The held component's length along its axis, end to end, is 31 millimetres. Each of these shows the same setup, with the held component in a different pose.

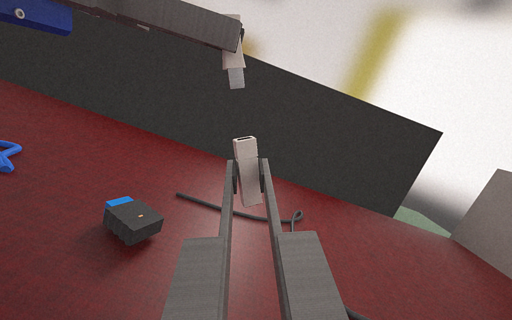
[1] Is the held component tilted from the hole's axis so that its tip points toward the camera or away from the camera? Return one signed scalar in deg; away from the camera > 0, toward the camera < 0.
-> 0
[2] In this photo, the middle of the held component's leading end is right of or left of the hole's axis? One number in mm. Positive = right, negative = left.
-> -0.9
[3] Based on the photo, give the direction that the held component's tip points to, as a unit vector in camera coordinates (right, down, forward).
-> [0.09, 0.94, 0.34]

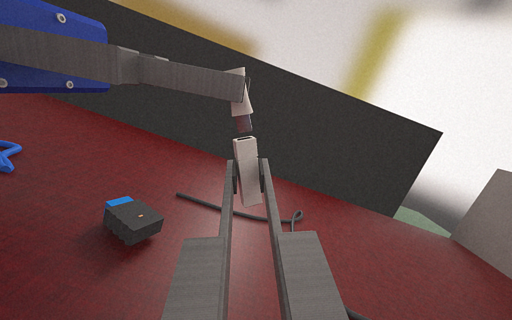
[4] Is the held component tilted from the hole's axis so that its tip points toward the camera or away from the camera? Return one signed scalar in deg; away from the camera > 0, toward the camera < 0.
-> +2
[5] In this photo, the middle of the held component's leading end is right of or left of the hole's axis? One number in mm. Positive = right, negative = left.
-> +1.5
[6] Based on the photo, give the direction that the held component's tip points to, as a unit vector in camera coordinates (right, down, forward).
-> [0.19, 0.91, 0.37]

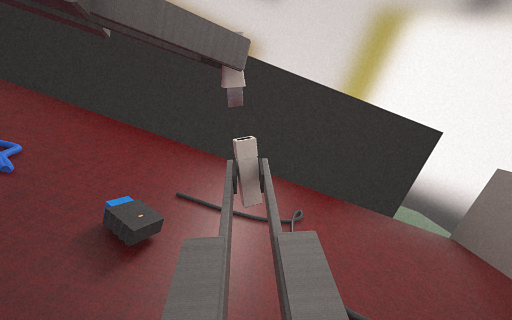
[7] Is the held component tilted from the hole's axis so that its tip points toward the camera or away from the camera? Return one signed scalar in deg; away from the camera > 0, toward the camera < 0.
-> +9
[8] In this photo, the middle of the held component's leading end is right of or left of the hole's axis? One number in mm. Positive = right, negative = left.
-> -2.8
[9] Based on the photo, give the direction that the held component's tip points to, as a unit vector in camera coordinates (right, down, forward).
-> [0.01, 0.88, 0.48]

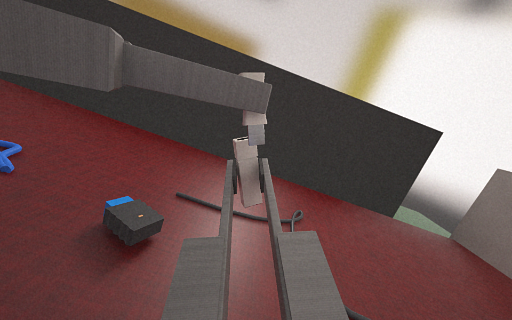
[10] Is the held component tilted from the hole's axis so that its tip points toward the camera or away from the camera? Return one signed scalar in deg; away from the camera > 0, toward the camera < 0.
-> -8
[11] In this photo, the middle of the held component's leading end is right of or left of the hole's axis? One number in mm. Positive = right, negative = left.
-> +5.6
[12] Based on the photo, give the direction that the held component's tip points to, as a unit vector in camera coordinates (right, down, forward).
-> [0.06, 0.97, 0.21]

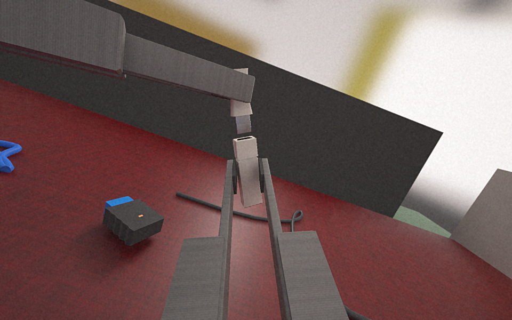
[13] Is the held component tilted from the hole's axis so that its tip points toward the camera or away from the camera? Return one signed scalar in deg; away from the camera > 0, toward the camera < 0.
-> 0
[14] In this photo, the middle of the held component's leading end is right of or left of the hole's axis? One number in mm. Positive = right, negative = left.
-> +0.1
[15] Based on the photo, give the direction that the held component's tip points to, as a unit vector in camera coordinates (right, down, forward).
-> [0.10, 0.94, 0.34]
